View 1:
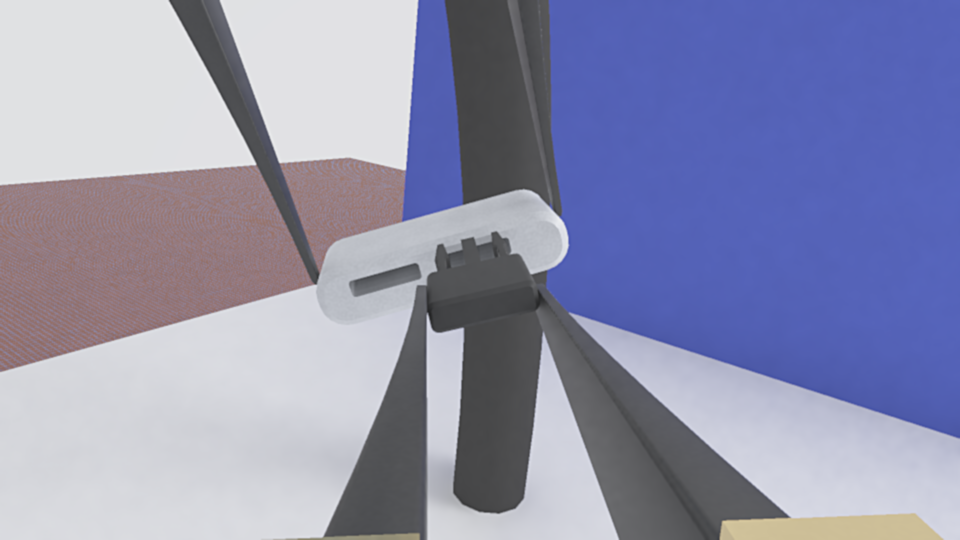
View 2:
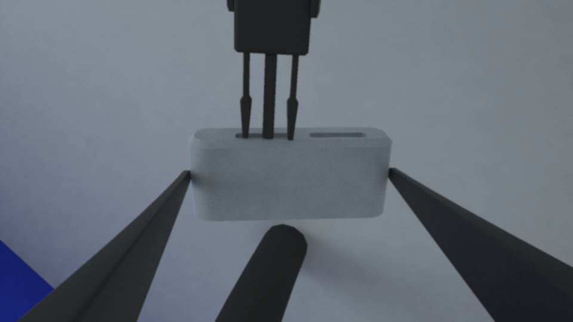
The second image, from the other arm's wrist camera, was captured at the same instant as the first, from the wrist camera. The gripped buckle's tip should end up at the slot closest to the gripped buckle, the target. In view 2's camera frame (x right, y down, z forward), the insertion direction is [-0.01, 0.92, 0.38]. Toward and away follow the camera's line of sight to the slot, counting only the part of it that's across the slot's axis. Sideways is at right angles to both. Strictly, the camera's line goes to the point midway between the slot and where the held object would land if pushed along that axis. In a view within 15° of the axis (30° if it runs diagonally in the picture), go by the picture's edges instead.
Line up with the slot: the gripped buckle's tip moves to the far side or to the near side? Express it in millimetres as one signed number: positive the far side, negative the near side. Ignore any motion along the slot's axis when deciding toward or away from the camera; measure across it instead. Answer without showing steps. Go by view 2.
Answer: 3.7
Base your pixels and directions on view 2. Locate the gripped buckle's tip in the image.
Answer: (267, 137)
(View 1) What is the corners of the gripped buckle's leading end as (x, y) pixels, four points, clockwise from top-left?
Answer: (436, 244), (497, 230), (500, 244), (440, 258)
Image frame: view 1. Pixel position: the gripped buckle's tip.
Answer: (468, 244)
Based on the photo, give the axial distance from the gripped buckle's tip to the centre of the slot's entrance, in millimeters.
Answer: 0.6
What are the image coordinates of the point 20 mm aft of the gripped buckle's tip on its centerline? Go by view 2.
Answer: (270, 81)
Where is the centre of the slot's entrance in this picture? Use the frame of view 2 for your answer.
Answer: (264, 135)
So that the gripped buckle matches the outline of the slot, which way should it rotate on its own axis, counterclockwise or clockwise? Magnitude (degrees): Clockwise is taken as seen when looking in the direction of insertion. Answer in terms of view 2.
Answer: 2° counterclockwise
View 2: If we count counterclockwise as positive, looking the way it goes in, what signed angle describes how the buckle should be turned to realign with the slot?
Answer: 2°
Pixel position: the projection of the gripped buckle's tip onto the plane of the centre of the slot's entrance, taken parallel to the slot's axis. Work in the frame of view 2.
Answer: (267, 138)
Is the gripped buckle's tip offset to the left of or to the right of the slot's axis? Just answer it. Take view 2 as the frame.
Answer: Right
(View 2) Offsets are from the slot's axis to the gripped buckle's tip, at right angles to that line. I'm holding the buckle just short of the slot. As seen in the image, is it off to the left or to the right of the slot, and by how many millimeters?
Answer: To the right, 1.3 mm
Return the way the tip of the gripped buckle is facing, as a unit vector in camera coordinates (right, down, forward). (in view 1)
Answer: [-0.08, -0.29, 0.95]
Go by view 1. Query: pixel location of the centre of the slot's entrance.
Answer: (475, 254)
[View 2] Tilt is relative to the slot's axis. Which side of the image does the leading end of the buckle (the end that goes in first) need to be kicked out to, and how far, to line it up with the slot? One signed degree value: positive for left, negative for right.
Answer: -2°
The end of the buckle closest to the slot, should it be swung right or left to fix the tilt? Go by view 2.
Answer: It should be swung right.
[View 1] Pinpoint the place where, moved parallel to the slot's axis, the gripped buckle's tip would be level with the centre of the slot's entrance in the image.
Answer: (468, 244)
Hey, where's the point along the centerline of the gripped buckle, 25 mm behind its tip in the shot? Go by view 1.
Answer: (474, 270)
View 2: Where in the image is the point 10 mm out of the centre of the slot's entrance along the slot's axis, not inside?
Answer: (264, 108)
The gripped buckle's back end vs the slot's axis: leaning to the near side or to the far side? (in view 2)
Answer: Near side
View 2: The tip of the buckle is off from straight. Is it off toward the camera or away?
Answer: away
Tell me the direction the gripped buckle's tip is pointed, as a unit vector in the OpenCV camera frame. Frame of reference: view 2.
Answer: [-0.06, 0.90, 0.42]
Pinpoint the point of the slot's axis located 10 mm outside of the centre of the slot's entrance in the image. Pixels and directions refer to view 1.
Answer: (480, 265)
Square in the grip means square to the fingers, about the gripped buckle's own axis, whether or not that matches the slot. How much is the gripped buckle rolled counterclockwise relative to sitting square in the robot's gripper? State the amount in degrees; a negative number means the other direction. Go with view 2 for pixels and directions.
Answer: 13
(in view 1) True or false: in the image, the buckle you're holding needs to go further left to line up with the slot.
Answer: False
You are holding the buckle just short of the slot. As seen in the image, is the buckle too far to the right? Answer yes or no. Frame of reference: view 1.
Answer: No
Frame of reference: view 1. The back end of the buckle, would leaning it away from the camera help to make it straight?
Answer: Yes
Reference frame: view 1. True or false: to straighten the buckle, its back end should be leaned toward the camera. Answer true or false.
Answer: false
